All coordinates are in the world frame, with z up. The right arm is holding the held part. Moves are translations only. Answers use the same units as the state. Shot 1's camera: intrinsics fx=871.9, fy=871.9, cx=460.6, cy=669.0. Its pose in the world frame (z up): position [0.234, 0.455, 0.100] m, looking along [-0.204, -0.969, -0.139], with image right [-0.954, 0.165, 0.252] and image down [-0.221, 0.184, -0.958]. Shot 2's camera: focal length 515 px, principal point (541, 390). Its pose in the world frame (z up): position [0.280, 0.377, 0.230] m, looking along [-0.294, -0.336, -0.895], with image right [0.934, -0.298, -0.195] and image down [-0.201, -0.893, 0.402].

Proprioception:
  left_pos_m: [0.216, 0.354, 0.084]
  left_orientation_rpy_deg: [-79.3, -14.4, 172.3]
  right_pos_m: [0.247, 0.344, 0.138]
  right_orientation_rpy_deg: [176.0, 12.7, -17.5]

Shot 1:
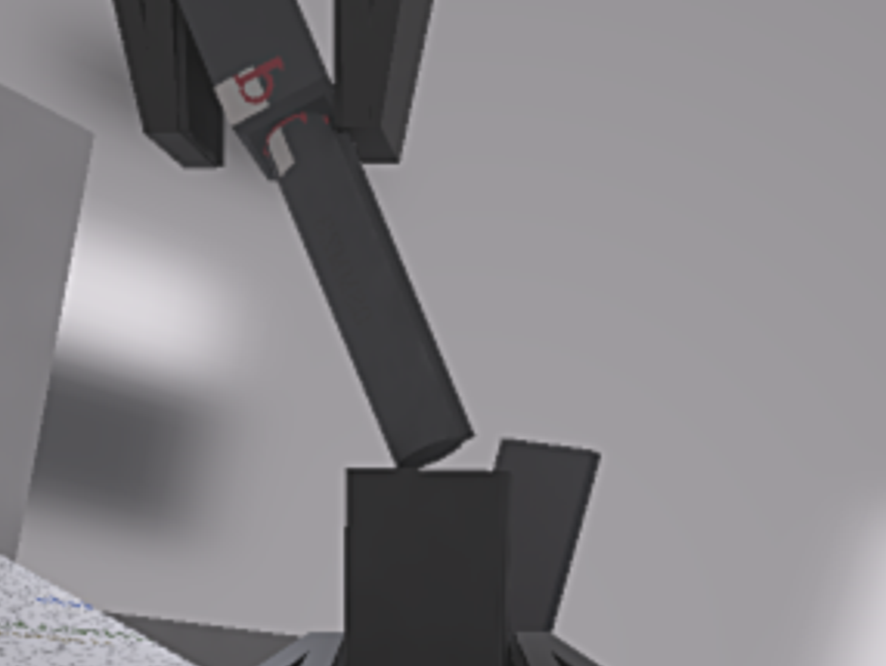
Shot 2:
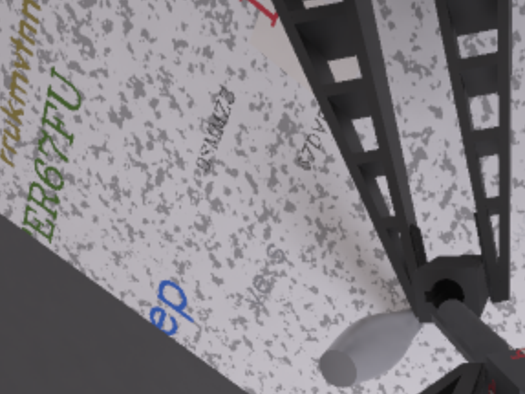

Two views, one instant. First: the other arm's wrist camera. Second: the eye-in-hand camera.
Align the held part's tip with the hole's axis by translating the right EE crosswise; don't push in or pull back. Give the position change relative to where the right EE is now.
[0.000, 0.005, 0.000]
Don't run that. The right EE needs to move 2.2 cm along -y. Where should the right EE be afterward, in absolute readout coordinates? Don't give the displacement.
[0.247, 0.322, 0.138]
